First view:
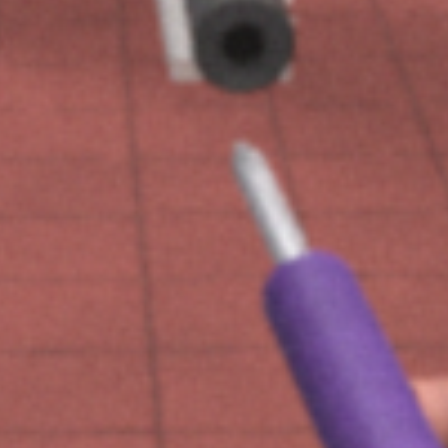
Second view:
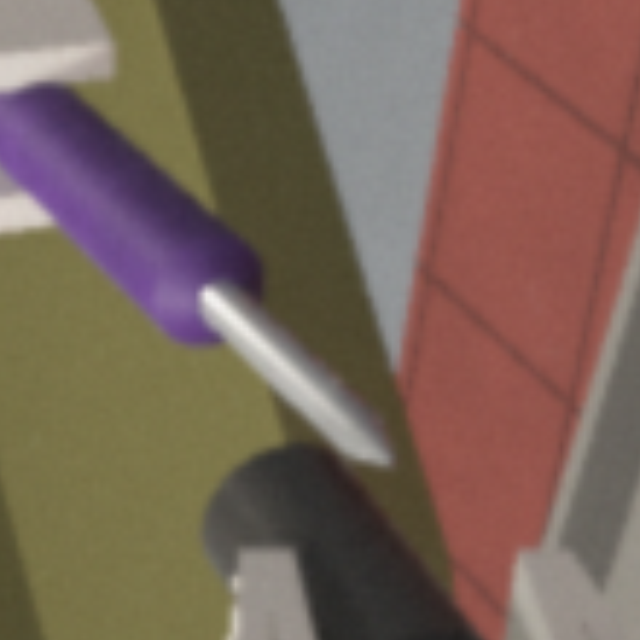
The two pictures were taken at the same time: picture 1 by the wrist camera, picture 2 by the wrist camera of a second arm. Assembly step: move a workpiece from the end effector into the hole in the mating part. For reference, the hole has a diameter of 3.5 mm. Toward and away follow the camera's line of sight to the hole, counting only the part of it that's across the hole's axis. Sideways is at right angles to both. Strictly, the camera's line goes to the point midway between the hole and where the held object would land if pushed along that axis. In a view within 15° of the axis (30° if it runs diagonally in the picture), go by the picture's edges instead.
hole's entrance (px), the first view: (244, 47)
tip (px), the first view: (237, 143)
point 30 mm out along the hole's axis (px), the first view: (278, 216)
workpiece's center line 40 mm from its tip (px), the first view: (354, 390)
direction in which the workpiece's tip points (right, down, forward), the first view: [-0.10, -0.56, 0.82]
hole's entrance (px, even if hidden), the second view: (277, 511)
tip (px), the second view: (393, 463)
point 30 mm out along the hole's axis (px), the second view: (86, 250)
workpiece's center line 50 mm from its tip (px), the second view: (76, 165)
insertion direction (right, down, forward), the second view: [0.26, 0.56, -0.79]
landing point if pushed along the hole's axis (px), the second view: (412, 486)
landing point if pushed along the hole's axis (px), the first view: (235, 131)
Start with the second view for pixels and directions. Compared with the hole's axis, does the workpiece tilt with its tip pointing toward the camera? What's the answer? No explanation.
yes
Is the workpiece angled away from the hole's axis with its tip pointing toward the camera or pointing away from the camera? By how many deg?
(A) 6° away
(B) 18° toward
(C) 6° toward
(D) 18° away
C
